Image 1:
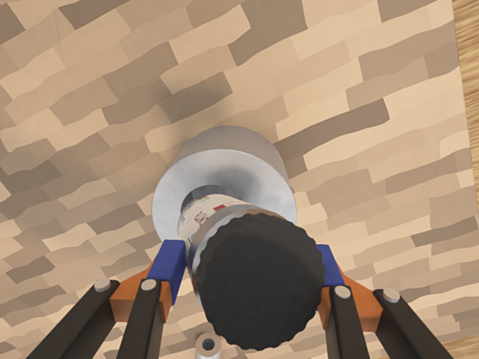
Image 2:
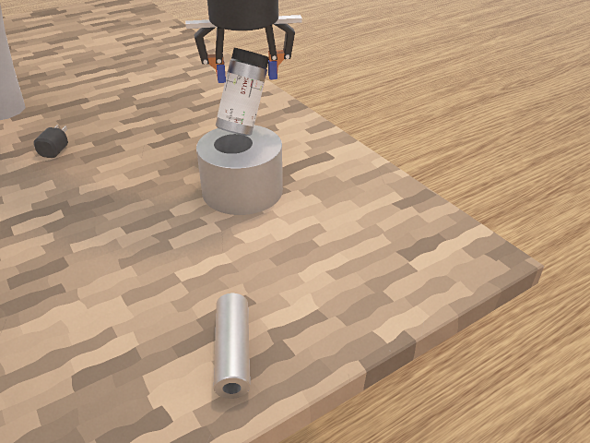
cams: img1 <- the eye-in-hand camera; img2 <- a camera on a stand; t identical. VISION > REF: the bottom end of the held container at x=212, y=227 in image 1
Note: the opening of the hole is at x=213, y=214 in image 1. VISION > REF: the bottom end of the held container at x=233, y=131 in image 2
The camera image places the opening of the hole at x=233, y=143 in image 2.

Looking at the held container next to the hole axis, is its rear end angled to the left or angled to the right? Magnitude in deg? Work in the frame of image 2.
right, 18 degrees
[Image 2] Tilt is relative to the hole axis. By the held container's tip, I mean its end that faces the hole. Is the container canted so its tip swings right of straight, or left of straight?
Left
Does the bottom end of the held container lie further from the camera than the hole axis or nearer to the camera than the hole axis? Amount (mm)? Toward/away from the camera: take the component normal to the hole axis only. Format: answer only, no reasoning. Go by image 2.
further, 0.8 mm
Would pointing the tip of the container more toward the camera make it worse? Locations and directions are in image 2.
Yes
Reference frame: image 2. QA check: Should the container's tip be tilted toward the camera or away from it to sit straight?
The tip should be tilted 23° away from the camera.
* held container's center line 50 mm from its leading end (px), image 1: x=233, y=248
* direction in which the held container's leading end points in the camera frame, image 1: [-0.29, -0.03, 0.96]
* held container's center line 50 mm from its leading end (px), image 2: x=243, y=88
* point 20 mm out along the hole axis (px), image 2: x=232, y=128
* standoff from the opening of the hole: 16.0 mm
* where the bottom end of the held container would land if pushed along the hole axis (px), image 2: x=234, y=143
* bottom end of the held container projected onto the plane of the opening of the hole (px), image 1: x=215, y=213
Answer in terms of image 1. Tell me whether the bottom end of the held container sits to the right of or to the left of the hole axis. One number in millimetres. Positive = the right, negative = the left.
1.0
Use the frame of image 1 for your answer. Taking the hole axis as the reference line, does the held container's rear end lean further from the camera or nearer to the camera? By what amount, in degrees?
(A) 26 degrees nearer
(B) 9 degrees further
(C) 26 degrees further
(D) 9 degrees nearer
A
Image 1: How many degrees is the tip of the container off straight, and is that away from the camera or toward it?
26°, away from the camera
